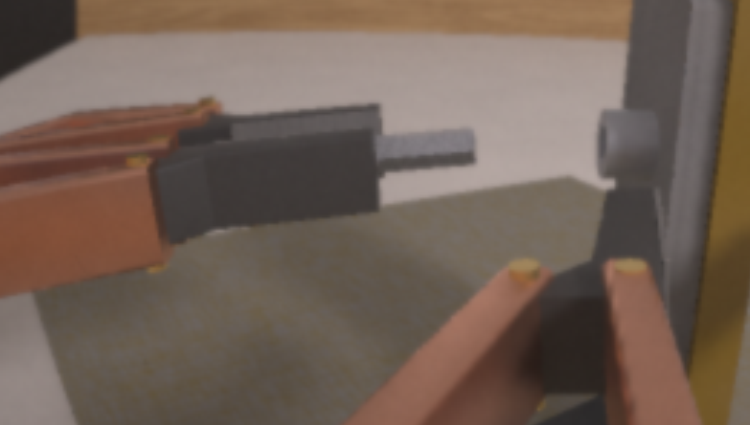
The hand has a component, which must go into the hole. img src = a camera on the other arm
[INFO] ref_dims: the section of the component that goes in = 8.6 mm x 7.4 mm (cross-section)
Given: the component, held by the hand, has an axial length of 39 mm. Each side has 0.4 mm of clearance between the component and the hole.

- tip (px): [475, 146]
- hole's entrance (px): [602, 143]
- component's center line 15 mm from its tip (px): [406, 151]
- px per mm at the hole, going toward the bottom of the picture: 4.4
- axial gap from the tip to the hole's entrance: 2.90 cm
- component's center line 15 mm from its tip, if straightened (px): [406, 144]
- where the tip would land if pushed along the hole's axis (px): [606, 150]
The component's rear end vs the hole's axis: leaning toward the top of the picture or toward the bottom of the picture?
down
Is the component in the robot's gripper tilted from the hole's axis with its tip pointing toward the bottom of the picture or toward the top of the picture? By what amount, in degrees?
6 degrees up
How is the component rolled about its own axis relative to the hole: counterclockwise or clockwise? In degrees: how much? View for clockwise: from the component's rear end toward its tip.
Unclear from this view: somewhere between 5 degrees clockwise and 29 degrees counterclockwise. A closer look or another angle would help.
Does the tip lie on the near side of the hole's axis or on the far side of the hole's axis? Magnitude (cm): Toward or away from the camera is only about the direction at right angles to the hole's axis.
Hard to tell from this view: probably between 1.60 cm to the near side and 0.10 cm to the near side. I'd look again from closer, or from another side.
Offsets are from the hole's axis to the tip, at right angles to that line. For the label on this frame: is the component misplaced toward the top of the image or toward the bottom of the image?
Bottom
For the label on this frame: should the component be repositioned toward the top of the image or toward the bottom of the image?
Top
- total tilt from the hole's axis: 6 degrees
